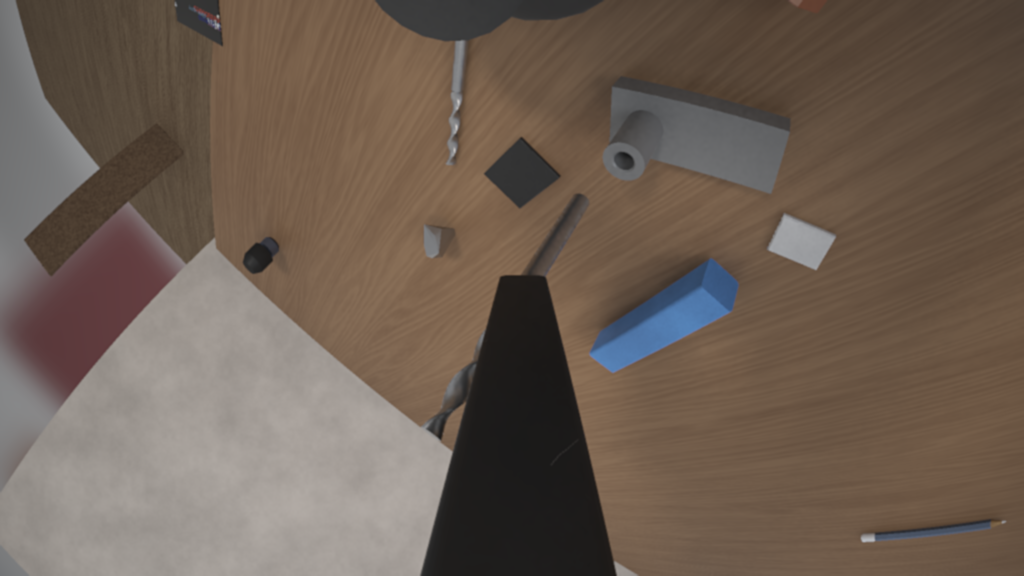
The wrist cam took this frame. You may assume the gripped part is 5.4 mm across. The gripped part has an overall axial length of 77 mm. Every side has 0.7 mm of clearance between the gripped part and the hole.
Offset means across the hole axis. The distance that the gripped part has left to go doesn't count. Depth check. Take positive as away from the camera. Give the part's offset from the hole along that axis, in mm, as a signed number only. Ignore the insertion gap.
+2.9
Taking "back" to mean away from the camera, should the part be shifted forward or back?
forward
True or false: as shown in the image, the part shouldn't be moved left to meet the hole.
True
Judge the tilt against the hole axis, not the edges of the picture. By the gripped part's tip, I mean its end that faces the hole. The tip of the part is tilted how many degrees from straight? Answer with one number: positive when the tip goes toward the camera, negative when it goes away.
+2°
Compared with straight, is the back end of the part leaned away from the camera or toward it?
Away from the camera
